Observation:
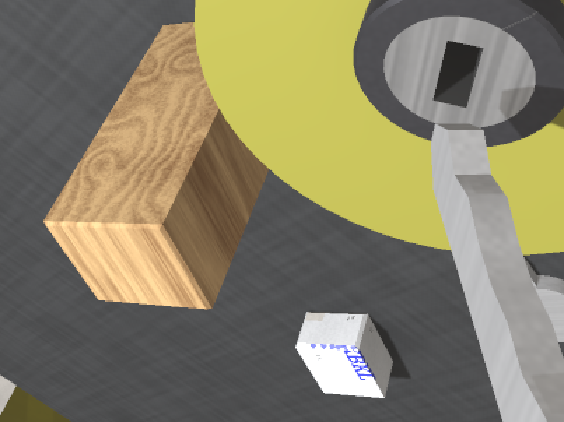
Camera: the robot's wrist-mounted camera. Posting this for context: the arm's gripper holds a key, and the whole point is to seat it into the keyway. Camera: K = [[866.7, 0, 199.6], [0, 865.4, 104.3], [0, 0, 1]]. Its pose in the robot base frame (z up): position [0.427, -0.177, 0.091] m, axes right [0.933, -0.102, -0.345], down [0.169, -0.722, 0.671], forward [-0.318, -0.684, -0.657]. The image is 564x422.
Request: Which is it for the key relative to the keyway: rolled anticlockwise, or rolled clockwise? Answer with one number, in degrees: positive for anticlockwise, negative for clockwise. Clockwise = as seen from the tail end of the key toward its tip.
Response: 0
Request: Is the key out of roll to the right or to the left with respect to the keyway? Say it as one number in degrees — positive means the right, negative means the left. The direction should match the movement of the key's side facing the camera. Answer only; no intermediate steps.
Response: 0
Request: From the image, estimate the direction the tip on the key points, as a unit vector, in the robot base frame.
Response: [-0.35, -0.08, -0.93]
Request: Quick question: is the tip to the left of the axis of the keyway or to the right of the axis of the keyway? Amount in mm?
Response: right, 0.5 mm
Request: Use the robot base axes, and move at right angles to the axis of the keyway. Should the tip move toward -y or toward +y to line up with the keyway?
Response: -y
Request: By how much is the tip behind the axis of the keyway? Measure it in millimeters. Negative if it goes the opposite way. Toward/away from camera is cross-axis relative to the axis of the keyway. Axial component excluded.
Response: -1.0
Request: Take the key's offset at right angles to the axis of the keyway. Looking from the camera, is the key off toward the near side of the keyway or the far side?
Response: Near side
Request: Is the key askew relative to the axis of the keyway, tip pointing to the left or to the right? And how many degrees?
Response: left, 20°
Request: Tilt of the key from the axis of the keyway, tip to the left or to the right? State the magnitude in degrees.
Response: left, 20°
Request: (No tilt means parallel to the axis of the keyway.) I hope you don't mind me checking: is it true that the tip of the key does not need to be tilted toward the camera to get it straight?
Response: No
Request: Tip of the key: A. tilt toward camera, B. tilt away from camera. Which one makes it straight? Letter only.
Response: A
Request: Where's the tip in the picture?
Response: (449, 133)
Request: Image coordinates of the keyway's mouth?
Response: (457, 74)
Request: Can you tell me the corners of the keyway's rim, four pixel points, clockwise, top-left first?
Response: (447, 39), (483, 47), (466, 107), (432, 100)
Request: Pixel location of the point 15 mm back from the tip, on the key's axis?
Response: (499, 276)
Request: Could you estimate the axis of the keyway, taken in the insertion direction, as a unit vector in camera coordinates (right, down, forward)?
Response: [0.35, -0.67, 0.66]
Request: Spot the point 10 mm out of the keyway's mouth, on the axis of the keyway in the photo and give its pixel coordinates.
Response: (438, 154)
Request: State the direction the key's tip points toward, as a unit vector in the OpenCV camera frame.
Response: [0.00, -0.63, 0.78]
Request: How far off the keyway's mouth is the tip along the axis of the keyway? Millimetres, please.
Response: 8.4 mm
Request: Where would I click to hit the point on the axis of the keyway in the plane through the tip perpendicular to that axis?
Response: (442, 140)
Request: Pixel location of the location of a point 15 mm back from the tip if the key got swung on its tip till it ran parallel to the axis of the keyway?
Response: (416, 280)
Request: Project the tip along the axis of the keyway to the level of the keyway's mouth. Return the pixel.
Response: (464, 67)
